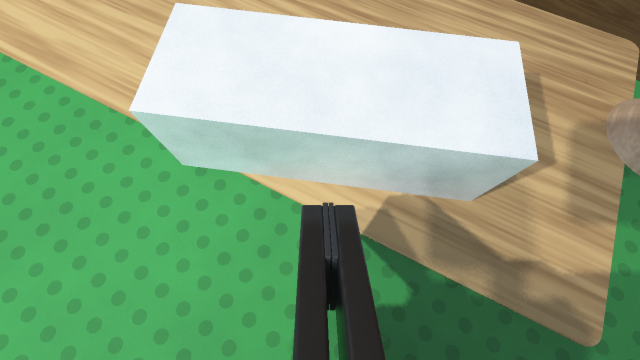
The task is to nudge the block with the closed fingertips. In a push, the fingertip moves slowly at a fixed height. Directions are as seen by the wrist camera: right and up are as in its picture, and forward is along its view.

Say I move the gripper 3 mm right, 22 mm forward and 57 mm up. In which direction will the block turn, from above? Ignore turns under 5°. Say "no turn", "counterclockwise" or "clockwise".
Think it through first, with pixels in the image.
The push goes from [327, 227] to [333, 92].
In the image, it goes mostly up.
The center of mass is at [334, 109]. Projected to the push's height, it's at [336, 91].
The push's line passes through the center of mass.
Pushing up, through the center of mass, slides it with almost no turn.
Answer: no turn

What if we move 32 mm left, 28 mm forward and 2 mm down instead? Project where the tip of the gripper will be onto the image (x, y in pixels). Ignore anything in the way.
[256, 221]

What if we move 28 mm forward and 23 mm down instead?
[325, 267]

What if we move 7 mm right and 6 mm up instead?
[346, 212]
